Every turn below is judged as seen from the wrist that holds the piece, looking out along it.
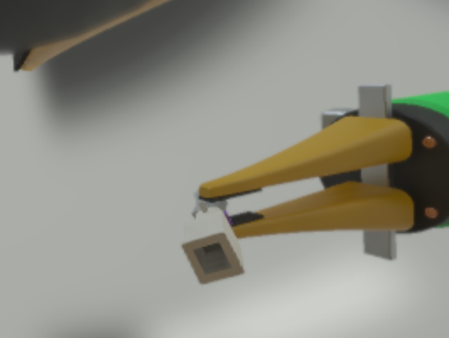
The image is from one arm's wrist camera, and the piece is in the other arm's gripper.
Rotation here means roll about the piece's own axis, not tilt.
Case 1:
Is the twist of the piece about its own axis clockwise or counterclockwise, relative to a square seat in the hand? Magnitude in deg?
clockwise, 23.2 degrees
